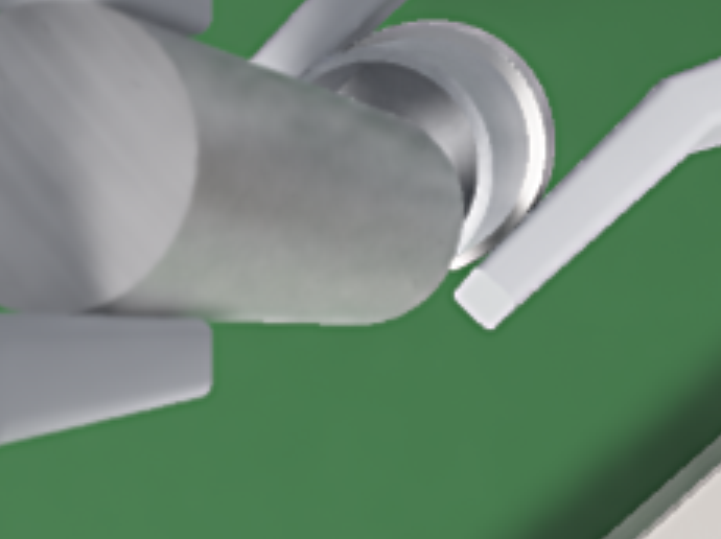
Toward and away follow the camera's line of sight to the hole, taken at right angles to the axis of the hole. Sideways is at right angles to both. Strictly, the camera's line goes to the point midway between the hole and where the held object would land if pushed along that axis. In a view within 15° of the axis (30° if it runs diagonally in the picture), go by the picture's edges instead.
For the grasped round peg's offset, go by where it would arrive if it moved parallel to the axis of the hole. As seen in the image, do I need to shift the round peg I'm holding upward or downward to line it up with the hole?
upward
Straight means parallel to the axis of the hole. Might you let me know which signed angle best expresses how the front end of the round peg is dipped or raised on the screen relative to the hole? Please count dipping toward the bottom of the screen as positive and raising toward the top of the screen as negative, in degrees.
+10.7°
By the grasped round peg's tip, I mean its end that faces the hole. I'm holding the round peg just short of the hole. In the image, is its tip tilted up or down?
Down
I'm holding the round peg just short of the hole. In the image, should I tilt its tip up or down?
Up
